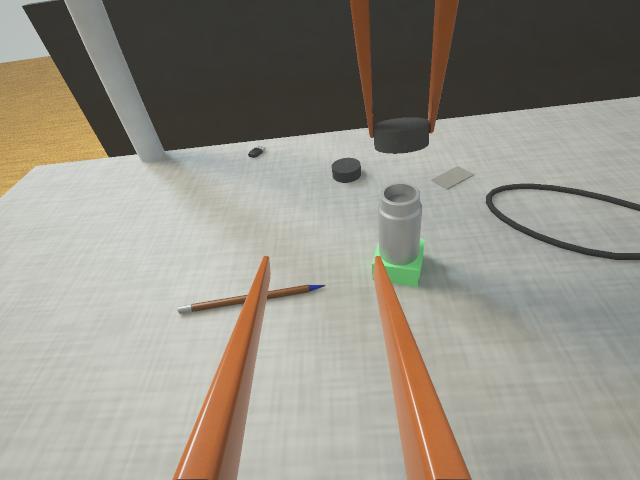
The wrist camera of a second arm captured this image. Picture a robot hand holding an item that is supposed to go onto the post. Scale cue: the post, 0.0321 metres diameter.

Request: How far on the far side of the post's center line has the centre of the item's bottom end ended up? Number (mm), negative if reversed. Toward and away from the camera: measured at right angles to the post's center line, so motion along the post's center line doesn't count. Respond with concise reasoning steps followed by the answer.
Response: Leading end at x=401, y=145, post at x=400, y=193
Gap along the axis ≈ 47.4 mm
Pushed straight on, it lands at x=400, y=198
Its miss has a component of 5.9 px toward the camera
Scale that way ≈ 0.73 px/mm
Offset = 5.9 / 0.73 = 8.1 mm
Final answer: -8.1

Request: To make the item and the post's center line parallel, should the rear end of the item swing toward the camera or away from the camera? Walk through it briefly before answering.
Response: If it were straight, the item would be seen about 61° from end-on
It's seen about 74° from end-on
Its rear end leans 74 - 61 = 13° away from the camera, so its leading end points toward the camera
Final answer: toward

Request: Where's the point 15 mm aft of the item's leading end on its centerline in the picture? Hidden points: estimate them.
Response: x=400, y=124

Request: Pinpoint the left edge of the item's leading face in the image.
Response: x=374, y=147

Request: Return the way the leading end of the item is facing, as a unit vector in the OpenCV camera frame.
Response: [0.13, 0.86, 0.49]

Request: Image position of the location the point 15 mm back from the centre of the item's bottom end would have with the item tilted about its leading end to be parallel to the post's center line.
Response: x=401, y=125
